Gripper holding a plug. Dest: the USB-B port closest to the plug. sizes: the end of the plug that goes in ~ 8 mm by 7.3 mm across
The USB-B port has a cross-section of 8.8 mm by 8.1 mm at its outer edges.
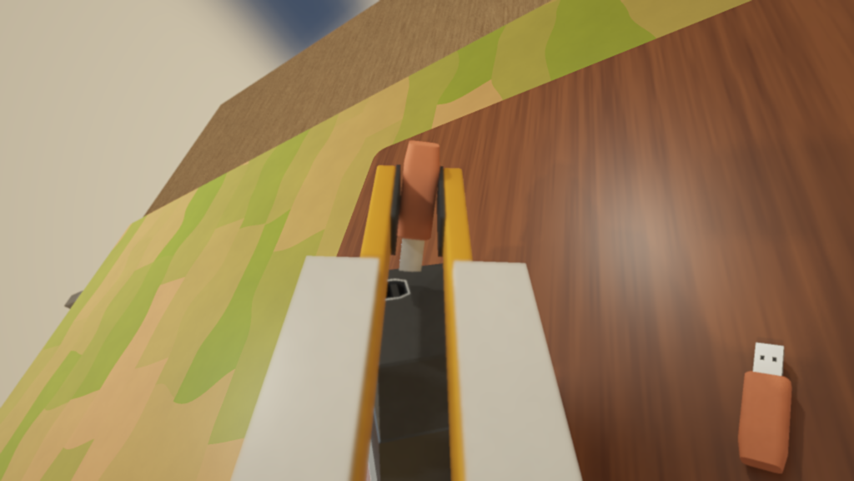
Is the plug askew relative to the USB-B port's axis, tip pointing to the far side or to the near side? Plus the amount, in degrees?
Near side, 18.7 degrees
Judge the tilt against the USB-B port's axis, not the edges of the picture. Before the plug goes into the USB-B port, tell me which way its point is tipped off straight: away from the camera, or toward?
Toward
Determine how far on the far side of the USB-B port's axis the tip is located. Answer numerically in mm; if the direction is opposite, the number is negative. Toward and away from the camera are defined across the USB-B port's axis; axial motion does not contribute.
2.6
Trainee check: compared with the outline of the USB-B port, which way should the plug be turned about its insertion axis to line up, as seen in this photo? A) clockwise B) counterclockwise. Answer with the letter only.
B
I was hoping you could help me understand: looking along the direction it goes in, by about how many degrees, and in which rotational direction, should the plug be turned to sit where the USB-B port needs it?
13.7° counterclockwise
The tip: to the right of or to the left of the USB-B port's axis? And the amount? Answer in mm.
Right, 5.1 mm
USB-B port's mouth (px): (395, 288)
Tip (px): (410, 267)
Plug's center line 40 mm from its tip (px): (423, 149)
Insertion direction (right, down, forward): [-0.04, 0.80, 0.60]
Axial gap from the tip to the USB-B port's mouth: 7.3 mm
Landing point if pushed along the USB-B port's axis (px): (409, 283)
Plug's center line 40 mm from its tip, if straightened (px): (412, 161)
